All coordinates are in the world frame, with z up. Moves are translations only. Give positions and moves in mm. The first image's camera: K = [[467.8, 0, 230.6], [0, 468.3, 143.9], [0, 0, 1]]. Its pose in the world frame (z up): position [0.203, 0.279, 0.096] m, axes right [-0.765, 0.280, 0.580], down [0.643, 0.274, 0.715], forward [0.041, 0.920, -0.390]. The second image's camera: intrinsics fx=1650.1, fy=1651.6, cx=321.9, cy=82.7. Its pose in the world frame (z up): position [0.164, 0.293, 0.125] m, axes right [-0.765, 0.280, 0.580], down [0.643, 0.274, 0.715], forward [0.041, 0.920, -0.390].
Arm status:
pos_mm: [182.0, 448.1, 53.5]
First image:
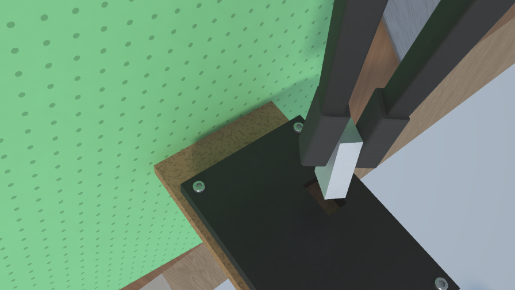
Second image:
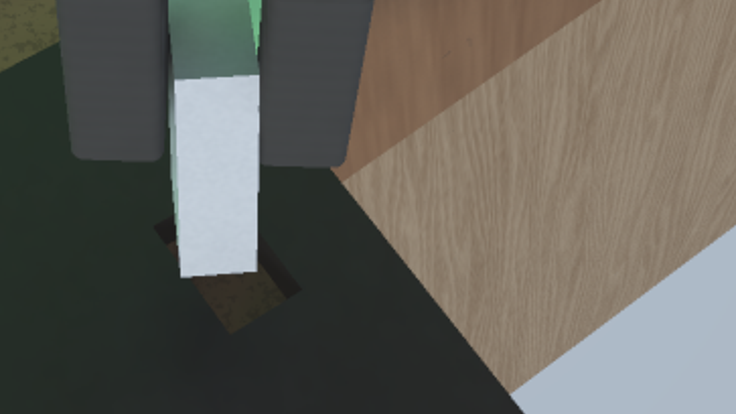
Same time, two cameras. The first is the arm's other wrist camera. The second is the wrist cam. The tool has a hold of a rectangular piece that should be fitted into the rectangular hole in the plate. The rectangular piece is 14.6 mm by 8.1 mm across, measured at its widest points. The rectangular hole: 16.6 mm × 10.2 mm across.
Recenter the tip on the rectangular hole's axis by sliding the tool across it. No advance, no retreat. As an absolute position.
[179.4, 449.3, 52.6]
